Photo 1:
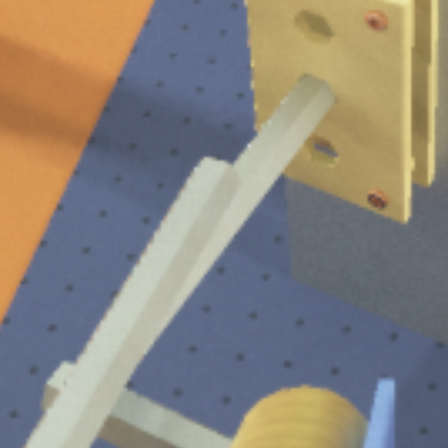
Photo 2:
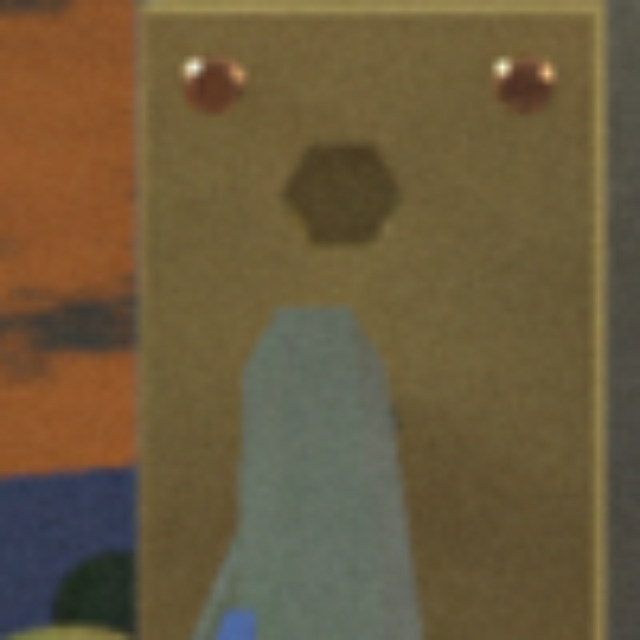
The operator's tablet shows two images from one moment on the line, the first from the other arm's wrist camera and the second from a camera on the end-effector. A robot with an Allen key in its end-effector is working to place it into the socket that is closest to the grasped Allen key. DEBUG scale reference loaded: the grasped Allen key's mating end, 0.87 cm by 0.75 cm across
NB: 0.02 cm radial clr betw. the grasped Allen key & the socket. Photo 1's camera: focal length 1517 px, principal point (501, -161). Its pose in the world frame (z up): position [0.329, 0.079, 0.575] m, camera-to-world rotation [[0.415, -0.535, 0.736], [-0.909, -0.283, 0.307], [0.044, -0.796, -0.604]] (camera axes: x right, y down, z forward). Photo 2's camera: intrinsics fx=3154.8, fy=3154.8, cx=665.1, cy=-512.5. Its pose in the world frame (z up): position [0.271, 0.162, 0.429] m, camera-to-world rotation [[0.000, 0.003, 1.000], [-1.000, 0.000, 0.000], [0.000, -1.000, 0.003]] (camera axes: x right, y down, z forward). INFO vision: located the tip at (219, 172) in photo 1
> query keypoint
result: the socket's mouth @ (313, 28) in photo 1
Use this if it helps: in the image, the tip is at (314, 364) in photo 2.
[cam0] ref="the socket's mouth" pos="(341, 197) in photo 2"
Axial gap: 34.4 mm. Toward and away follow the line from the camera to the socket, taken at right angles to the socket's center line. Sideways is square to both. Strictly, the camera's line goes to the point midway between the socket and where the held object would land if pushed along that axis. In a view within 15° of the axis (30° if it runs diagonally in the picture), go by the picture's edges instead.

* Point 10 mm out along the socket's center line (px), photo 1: (285, 63)
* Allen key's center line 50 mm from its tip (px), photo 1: (65, 432)
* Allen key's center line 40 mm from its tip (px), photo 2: (327, 589)
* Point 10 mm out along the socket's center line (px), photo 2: (326, 228)
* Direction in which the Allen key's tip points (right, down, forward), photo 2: [-0.13, 0.00, 0.99]
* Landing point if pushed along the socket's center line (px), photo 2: (366, 235)
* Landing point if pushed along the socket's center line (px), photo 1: (322, 42)
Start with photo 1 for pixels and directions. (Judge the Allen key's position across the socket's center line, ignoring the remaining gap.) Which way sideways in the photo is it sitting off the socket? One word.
right
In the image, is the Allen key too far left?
No
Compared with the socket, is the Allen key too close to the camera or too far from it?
Too far
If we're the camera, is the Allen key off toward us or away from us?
away from us
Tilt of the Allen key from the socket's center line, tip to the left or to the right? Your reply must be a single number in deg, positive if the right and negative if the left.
-7
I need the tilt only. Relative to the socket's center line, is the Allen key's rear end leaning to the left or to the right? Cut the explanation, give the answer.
Right
